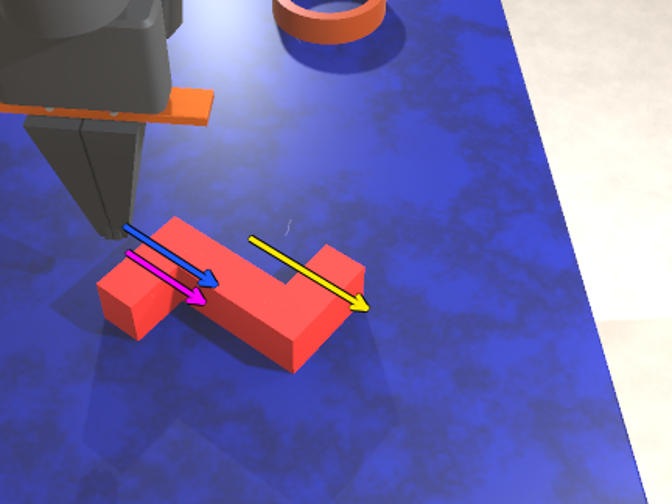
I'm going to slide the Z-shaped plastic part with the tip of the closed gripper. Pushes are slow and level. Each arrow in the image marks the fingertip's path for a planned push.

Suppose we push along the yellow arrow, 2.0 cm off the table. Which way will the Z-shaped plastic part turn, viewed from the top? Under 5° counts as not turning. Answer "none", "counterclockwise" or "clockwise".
clockwise
